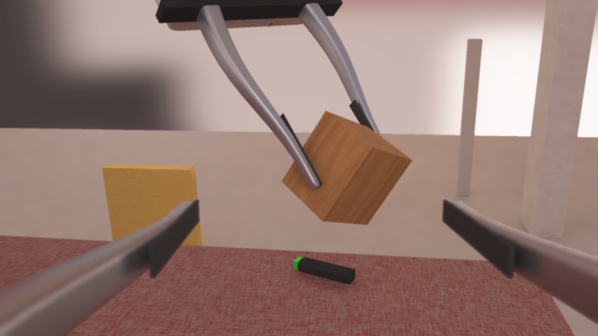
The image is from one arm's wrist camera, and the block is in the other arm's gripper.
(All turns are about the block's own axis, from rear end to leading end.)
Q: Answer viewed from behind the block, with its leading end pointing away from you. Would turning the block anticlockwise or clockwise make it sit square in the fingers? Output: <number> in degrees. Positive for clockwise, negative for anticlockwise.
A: 24
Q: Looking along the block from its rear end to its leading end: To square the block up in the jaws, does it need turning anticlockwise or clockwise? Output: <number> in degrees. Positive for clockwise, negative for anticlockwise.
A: 24
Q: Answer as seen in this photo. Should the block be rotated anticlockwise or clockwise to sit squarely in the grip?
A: Anticlockwise
